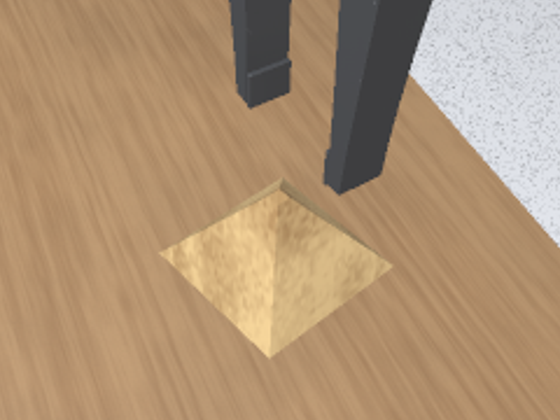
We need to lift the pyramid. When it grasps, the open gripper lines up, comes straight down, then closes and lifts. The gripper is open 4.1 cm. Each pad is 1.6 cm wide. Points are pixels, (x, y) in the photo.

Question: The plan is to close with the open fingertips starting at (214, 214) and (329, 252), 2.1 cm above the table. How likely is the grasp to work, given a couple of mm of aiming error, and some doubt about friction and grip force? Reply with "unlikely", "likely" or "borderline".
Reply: unlikely
